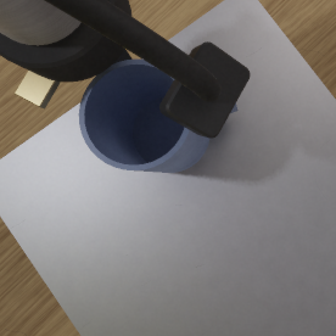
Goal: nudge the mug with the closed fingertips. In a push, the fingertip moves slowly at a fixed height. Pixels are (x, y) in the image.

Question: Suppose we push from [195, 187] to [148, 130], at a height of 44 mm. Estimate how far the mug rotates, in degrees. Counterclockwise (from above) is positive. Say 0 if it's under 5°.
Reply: -24
